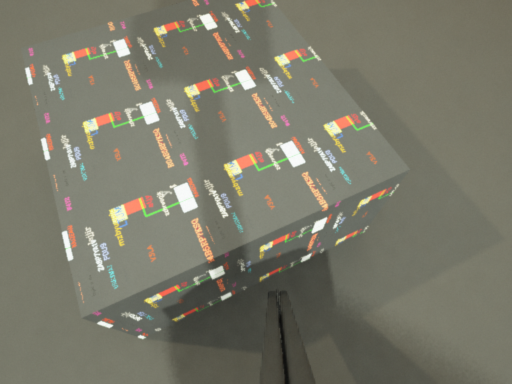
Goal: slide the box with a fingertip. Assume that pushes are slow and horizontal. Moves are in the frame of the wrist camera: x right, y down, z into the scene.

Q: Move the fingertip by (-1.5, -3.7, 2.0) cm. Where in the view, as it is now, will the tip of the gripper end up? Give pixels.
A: (247, 219)

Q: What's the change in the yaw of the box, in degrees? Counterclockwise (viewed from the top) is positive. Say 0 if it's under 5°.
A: 0

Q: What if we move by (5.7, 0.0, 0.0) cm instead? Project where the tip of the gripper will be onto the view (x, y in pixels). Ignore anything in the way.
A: (395, 299)

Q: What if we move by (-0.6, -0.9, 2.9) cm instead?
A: (263, 267)
